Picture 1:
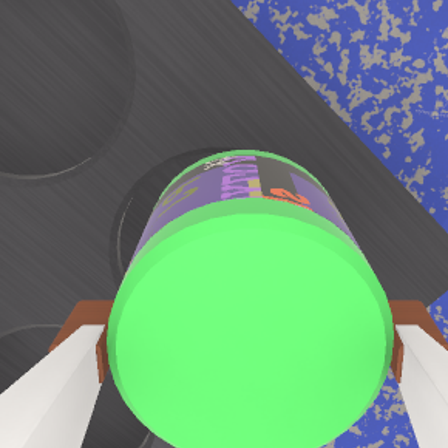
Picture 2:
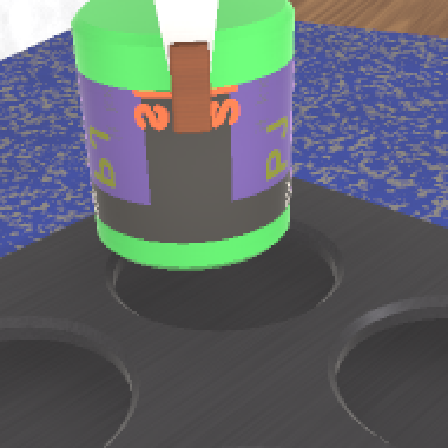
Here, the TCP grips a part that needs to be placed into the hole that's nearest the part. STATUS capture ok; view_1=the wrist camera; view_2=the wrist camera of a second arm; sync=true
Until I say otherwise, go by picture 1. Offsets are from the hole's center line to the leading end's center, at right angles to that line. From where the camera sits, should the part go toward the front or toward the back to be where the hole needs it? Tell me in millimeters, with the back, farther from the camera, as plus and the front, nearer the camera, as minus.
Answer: +8.2 mm
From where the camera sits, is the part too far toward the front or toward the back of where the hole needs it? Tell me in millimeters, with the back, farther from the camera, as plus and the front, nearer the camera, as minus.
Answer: -8.2 mm
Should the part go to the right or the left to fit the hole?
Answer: It should go to the left.
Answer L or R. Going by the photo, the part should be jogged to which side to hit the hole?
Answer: L
